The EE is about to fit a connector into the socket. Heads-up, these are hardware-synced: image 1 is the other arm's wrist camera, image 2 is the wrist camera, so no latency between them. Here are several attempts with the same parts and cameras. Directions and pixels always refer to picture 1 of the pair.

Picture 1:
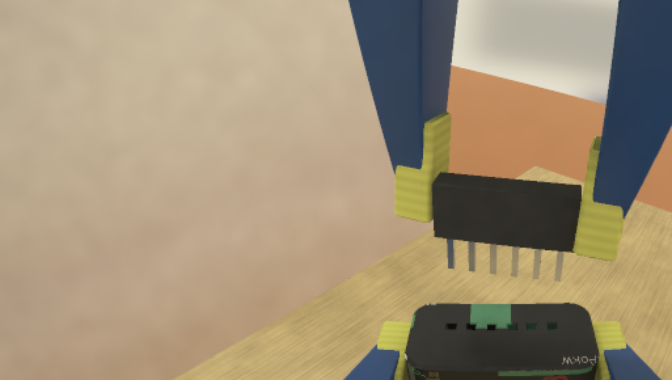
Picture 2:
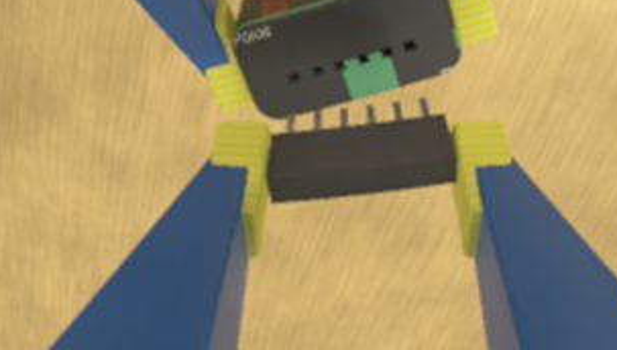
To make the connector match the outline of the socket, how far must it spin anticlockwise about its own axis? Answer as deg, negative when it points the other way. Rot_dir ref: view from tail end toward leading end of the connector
+10
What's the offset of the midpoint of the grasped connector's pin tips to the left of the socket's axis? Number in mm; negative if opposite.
-0.5
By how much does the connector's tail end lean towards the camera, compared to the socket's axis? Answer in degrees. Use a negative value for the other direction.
+2
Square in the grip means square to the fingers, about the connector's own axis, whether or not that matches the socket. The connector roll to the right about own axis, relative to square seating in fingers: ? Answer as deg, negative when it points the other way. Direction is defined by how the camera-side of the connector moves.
+7
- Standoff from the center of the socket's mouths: 15.4 mm

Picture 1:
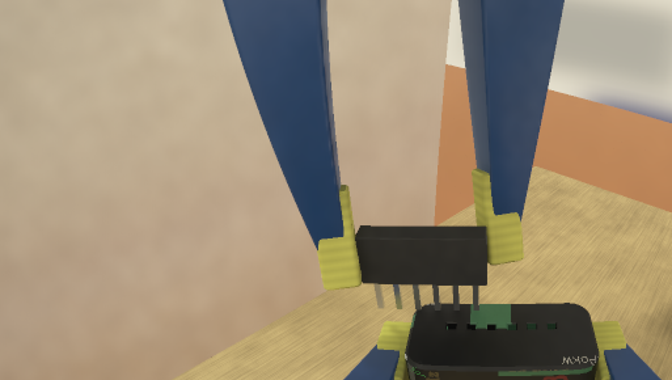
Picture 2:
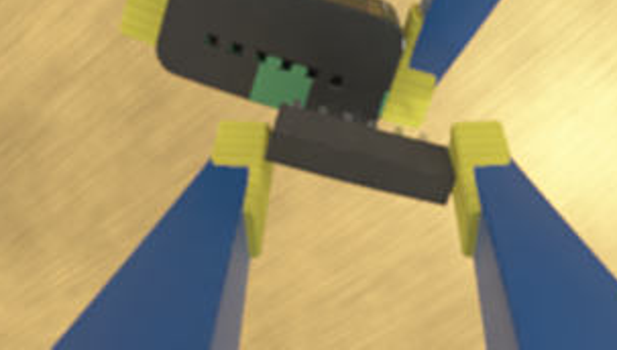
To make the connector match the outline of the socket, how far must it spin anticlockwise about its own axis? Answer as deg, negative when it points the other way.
-1
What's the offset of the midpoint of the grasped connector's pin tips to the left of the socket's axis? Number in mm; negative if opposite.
+18.6
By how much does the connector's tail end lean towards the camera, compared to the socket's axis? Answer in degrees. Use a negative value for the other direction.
0
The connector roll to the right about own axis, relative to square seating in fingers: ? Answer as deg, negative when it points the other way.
-16
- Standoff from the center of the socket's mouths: 0.3 mm

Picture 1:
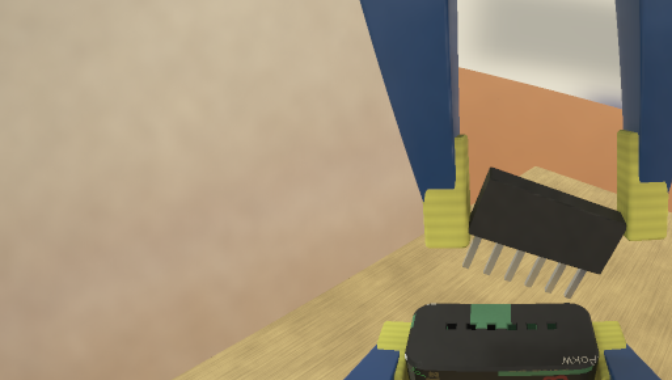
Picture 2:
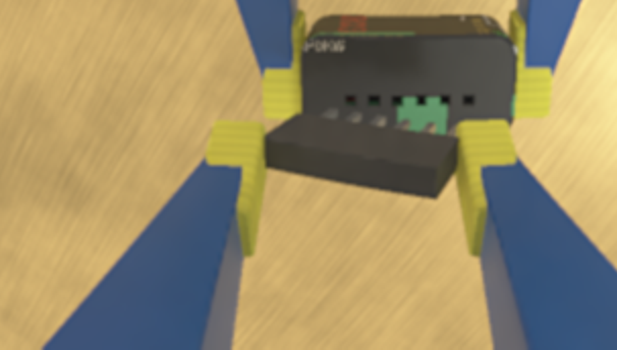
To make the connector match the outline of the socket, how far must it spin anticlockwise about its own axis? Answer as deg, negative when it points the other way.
0
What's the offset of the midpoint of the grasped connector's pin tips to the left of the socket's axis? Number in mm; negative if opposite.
-3.7
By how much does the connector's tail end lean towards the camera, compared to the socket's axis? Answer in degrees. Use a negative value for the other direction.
-1
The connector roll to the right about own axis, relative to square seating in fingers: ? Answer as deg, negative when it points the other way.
0
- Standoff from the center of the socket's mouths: 15.4 mm

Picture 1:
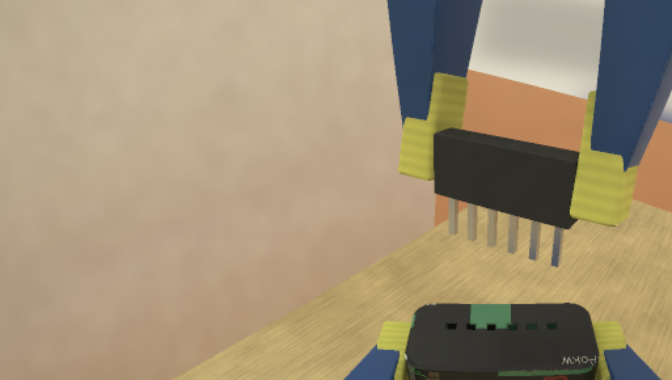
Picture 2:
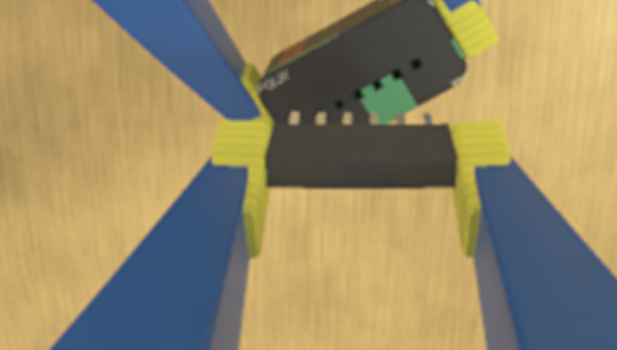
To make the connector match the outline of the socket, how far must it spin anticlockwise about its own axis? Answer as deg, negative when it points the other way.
+30
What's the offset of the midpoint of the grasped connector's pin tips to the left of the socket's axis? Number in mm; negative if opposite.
+0.1
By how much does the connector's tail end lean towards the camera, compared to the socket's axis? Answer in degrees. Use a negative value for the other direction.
-4
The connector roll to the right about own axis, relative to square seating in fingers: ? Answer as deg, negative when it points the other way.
0
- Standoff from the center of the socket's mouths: 25.9 mm

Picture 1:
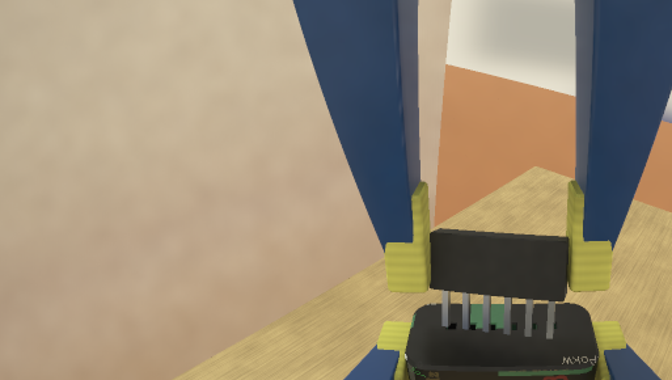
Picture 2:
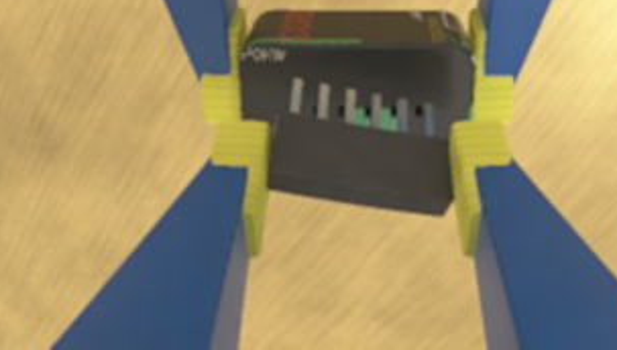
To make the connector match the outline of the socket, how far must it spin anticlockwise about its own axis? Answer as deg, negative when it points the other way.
+14
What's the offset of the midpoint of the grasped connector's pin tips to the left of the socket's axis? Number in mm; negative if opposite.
+1.2
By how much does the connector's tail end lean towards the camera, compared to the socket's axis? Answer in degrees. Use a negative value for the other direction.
-21
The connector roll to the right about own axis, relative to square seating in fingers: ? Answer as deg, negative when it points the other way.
-14
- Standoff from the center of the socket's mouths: 3.5 mm
